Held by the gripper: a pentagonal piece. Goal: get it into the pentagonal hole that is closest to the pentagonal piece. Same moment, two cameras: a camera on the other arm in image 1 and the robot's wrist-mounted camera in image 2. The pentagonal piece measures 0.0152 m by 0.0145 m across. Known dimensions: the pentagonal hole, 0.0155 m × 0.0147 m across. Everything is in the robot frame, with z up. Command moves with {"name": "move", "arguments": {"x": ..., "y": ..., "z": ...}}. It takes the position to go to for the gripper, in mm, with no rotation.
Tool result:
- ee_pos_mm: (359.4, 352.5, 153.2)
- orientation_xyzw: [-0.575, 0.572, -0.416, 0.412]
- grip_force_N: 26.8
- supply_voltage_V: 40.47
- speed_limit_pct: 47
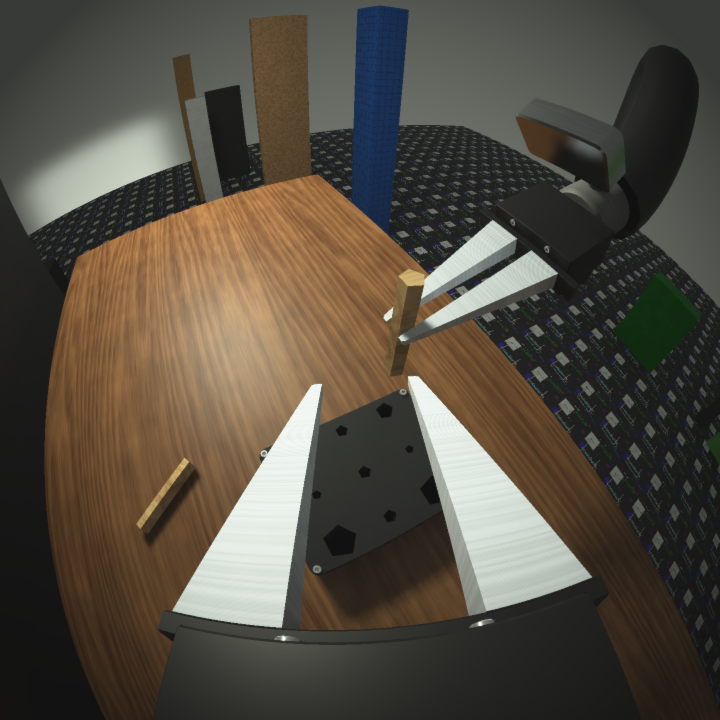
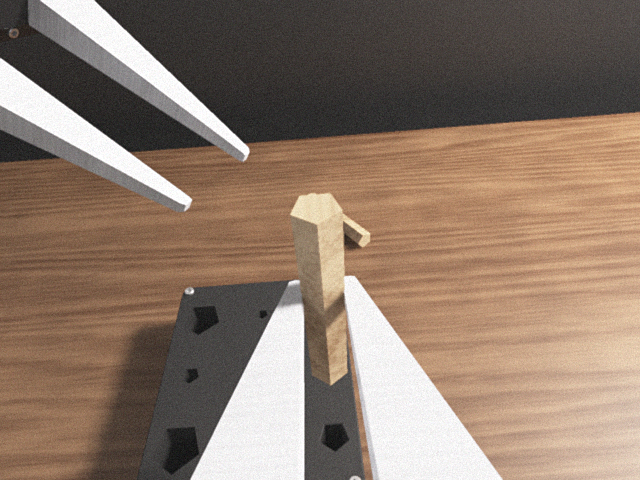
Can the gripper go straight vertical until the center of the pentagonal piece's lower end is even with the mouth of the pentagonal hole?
{"name": "move", "arguments": {"x": 359.4, "y": 352.5, "z": 85.7}}
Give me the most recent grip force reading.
26.8 N
